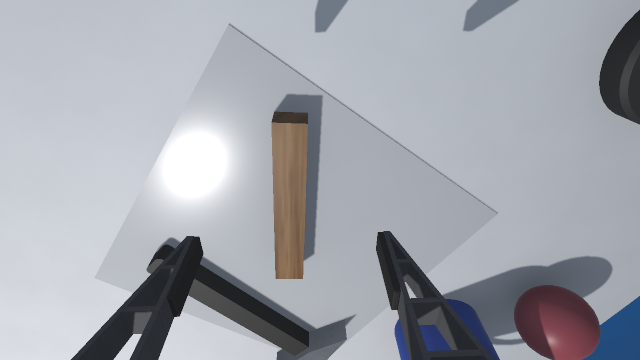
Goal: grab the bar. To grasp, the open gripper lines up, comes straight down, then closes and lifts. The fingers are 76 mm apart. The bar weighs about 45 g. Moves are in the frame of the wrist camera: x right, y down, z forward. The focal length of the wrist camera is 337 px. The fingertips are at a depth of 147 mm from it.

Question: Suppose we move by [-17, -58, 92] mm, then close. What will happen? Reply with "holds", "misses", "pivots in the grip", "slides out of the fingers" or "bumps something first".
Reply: holds

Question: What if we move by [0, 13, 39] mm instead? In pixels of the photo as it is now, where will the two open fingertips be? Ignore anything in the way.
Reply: [226, 255] and [364, 251]

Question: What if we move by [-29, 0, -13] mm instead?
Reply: [116, 250] and [308, 246]

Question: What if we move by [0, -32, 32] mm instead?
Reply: [223, 173] and [366, 170]

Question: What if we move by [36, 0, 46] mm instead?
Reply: [293, 229] and [426, 226]

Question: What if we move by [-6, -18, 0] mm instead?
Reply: [187, 204] and [362, 200]

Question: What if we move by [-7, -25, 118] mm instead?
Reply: [245, 184] and [342, 182]

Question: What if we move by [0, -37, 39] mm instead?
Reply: [226, 163] and [364, 160]

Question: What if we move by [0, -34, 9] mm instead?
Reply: [208, 166] and [373, 163]
